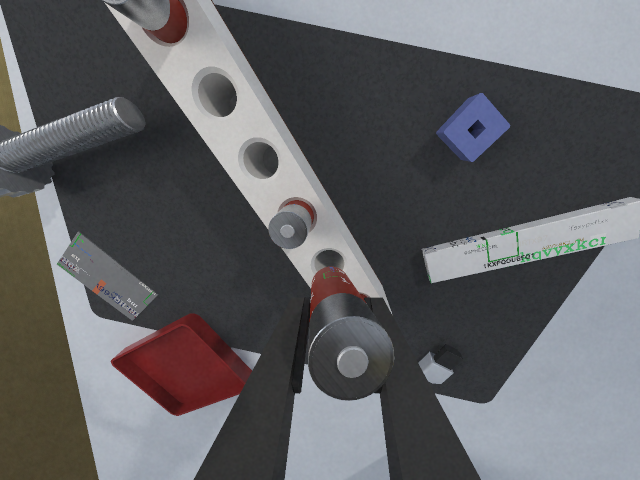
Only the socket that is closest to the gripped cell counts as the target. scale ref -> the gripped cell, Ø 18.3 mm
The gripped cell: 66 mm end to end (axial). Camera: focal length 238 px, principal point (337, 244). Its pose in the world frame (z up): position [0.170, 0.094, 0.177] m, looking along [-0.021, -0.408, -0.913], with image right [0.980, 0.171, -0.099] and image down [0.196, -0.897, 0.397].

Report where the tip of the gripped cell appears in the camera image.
(330, 285)

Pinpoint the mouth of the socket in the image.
(329, 265)

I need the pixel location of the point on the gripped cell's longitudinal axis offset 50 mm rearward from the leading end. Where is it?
(343, 329)

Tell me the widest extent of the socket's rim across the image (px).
30 px

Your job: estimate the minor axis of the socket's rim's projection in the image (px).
28 px

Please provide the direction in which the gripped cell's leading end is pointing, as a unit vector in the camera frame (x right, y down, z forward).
[-0.10, -0.07, 0.99]

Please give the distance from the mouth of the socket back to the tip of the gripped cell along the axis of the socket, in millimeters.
32.9 mm

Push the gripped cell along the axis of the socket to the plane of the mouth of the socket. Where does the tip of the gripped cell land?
(332, 257)

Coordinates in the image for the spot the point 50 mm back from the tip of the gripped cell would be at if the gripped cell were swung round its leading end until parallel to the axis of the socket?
(325, 374)

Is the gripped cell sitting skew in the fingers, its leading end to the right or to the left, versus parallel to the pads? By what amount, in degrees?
left, 6°

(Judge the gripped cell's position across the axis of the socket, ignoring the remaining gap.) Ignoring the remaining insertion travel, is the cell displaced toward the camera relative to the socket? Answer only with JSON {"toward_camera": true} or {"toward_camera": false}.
{"toward_camera": true}

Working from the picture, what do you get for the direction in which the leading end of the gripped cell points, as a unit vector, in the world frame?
[-0.13, -0.36, -0.92]

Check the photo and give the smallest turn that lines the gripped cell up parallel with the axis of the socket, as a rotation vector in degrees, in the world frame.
[17, -3, -1]

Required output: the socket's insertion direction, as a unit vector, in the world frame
[-0.09, -0.08, -0.99]

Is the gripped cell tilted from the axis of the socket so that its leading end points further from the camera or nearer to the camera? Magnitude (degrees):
further, 16°

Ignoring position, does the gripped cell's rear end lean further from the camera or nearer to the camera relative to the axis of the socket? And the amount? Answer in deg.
nearer, 16°

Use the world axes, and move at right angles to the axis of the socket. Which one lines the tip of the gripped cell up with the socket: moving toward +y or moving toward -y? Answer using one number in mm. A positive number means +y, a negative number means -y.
-5.1

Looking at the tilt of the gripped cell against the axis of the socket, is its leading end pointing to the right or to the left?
left

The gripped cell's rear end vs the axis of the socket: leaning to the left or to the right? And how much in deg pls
right, 4°
